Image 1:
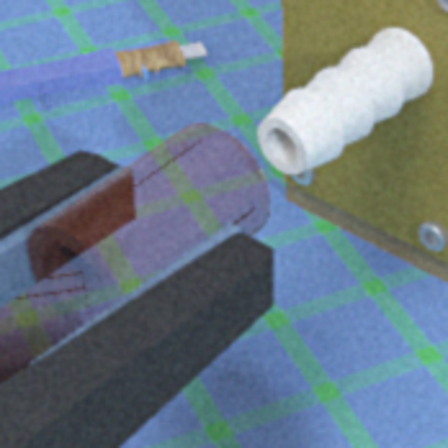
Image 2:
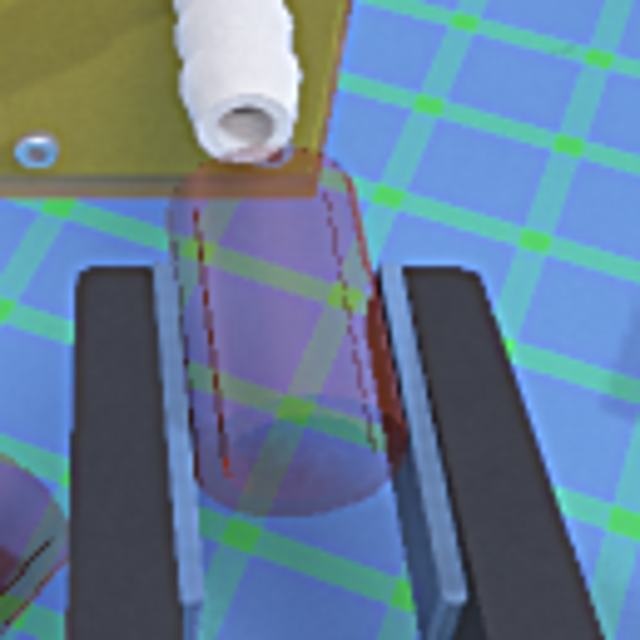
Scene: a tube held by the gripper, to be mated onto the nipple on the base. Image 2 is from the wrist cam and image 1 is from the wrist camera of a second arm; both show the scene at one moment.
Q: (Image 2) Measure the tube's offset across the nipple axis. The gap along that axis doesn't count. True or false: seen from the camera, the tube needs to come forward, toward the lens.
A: False
